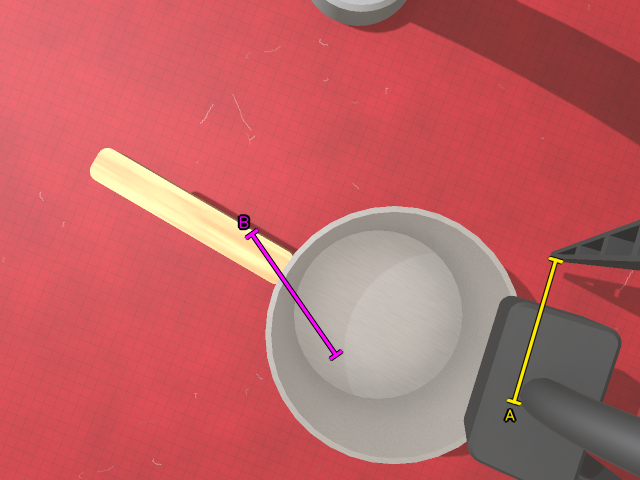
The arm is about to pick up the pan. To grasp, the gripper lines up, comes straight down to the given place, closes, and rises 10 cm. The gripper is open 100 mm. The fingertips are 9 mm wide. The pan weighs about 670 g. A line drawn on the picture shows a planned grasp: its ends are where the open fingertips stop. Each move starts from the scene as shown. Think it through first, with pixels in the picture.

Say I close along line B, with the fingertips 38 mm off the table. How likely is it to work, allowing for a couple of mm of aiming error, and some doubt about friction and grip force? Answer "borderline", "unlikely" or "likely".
Open fingertips: (251, 234) and (336, 355)
Way in: a finger hits the pan at (235, 231).
Answer: unlikely

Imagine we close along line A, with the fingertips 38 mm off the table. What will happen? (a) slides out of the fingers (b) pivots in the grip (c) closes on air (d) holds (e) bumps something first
Open fingertips: (514, 401) and (555, 260)
Way in: clear.
Between the pads: nothing. They close 15 mm to the side of it.
Answer: c
